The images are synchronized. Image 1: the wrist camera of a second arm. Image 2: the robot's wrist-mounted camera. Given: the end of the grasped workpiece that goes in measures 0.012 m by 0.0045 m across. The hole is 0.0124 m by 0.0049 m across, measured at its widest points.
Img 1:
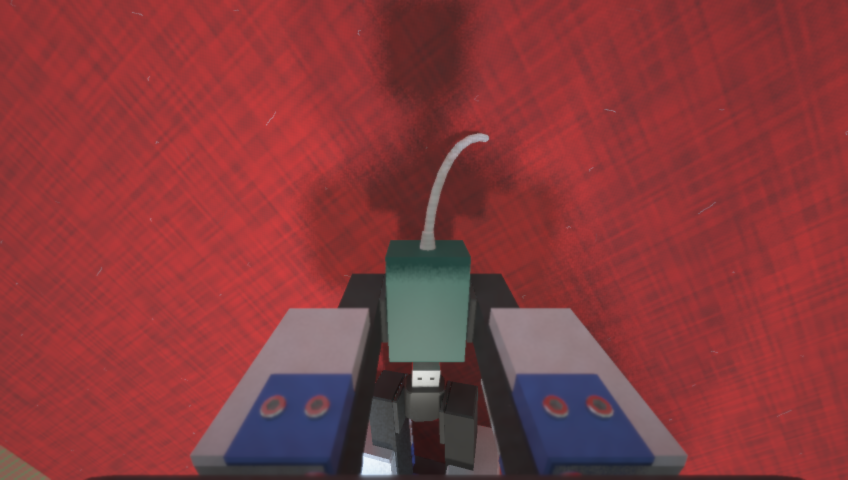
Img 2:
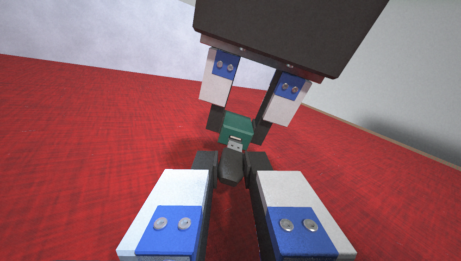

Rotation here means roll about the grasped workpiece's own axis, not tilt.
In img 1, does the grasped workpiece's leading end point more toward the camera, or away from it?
toward
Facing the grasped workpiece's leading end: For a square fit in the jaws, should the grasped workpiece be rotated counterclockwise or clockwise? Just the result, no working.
clockwise
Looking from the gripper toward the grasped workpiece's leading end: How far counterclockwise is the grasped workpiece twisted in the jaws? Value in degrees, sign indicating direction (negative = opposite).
-16.7
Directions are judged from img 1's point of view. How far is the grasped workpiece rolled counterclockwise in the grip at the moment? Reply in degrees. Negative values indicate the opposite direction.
16.7
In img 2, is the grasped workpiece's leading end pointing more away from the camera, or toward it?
away
